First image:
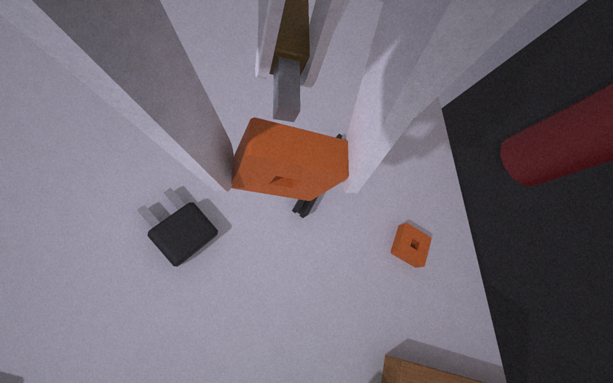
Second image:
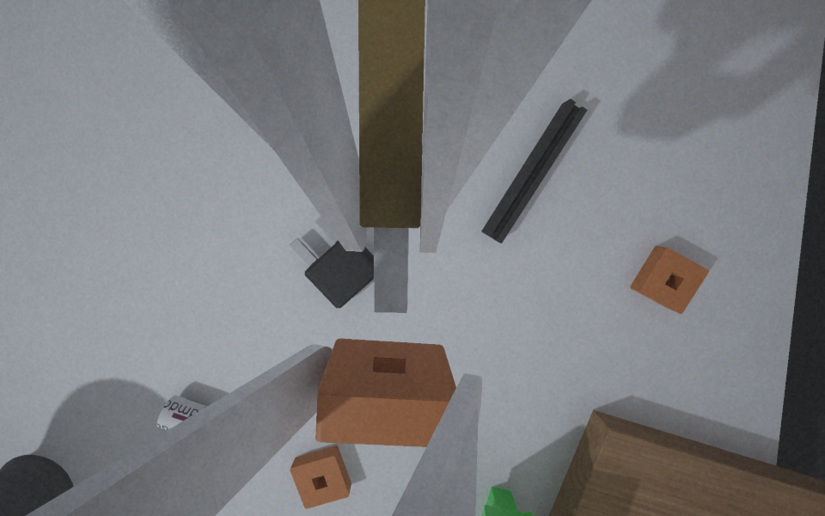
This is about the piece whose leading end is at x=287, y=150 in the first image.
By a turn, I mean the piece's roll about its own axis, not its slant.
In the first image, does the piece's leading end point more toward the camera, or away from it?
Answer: Away
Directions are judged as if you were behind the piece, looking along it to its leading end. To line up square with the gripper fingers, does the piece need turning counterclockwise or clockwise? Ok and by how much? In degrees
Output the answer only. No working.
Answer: Counterclockwise, 22.0°
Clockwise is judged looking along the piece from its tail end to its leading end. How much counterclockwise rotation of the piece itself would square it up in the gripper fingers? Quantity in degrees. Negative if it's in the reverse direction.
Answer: 22.0
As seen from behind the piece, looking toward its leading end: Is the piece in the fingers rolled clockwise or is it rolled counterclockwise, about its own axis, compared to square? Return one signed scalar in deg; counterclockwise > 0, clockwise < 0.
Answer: -22.0
